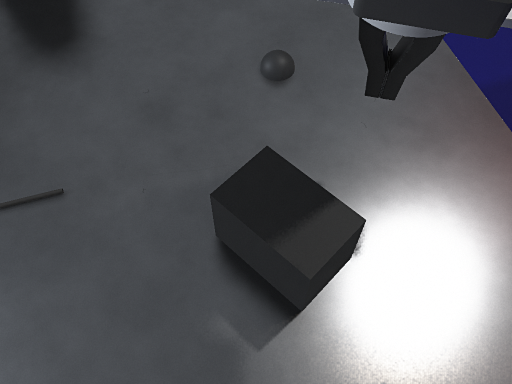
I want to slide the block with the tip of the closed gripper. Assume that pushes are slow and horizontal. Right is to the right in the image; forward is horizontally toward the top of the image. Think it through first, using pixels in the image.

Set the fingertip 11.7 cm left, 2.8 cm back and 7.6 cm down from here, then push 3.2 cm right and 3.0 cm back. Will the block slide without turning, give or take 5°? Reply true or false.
Center of mass: (284, 228)
Path: (219, 179) to (259, 211)
Looking along the push, its line passes 0.1 cm left of the center of mass.
That leaves almost no lever to turn it.
Answer: true
